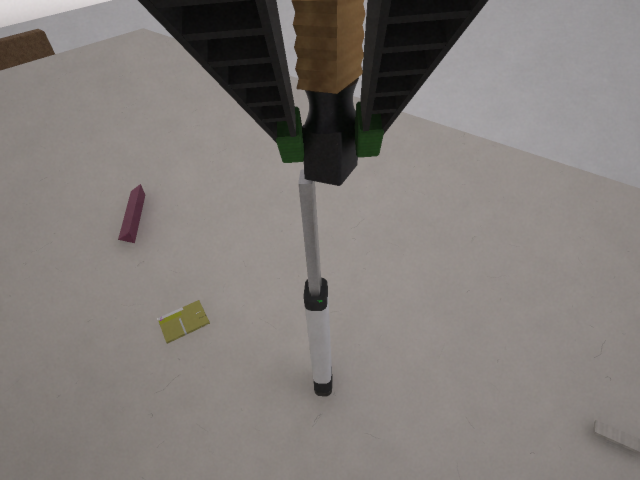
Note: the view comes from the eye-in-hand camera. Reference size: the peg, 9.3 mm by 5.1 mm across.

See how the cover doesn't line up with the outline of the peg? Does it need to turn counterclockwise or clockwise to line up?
counterclockwise
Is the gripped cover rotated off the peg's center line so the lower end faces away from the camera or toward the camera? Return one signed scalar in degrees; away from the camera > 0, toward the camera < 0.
-7
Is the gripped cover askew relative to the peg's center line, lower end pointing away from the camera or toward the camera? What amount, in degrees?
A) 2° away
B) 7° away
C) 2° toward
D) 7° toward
D
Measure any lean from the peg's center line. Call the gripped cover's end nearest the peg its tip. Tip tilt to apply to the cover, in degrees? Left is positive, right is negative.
-2°
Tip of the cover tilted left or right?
Left
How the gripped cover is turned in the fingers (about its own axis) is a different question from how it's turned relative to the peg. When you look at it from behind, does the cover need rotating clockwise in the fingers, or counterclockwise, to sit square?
counterclockwise
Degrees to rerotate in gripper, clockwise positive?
-25°
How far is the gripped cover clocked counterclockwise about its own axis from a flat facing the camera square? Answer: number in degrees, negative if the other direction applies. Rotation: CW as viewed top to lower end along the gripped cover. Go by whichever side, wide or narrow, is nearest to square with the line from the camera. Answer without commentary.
-23
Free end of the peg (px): (306, 176)
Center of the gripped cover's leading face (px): (331, 171)
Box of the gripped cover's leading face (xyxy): [303, 158, 358, 186]
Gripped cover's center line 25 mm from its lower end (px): (331, 101)
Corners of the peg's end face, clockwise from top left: (300, 169), (314, 169), (312, 184), (298, 184)
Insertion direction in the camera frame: [0.04, 0.72, 0.70]
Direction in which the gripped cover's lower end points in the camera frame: [0.02, 0.80, 0.61]
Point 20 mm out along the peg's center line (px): (302, 125)
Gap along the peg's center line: 1 mm
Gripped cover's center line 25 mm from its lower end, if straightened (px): (329, 105)
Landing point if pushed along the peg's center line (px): (331, 175)
